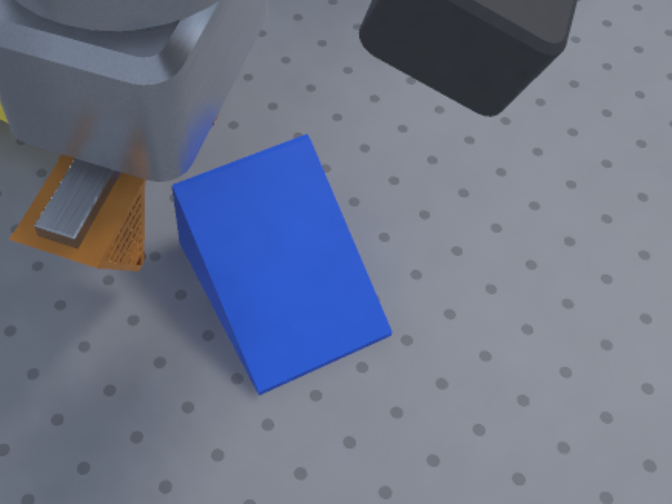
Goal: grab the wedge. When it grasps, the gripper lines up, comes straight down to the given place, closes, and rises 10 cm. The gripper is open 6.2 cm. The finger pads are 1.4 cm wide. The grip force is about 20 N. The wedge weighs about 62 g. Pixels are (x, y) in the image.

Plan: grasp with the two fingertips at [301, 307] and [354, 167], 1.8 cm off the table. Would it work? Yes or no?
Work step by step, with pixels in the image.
Way in: clear.
The fingers overlap it by 1.1 cm from their tips.
They meet a corner or a slope.
That's too steep for friction to hold.
Answer: No
